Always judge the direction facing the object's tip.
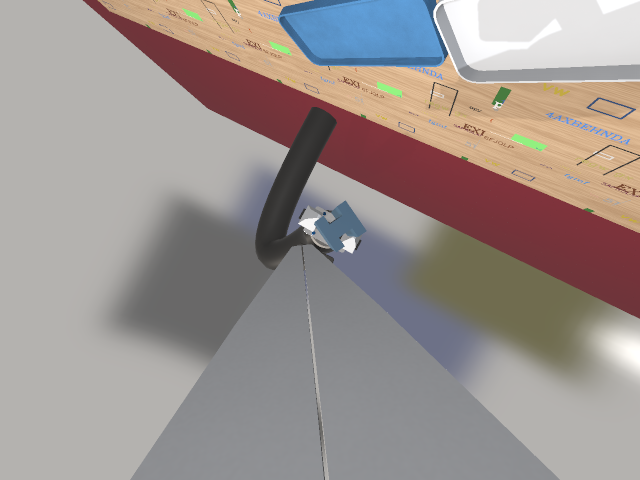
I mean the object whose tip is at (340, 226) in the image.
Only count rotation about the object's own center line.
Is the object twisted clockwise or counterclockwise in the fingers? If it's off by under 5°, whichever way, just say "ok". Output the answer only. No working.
clockwise
